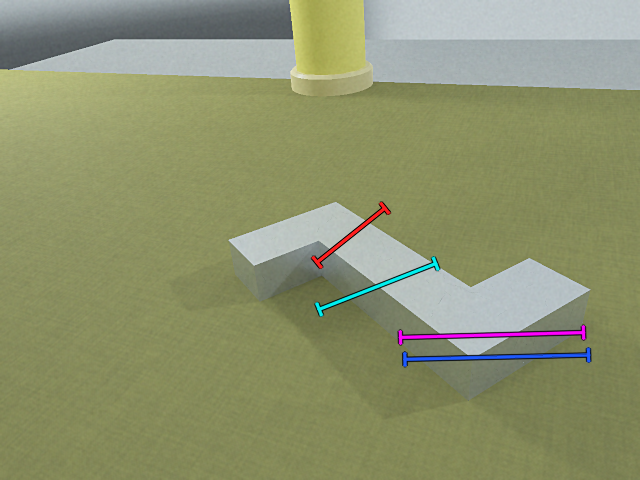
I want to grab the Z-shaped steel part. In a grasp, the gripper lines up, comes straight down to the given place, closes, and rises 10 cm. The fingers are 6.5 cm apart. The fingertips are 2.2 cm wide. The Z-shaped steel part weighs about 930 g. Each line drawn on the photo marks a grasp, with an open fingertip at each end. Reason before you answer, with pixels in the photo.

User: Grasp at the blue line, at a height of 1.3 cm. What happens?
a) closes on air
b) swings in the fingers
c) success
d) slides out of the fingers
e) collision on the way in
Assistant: Open fingertips: (404, 359) and (588, 354)
Way in: clear.
The fingers overlap it by 0.8 cm from their tips.
They meet a corner or a slope.
That's too steep for friction to hold.
Answer: d
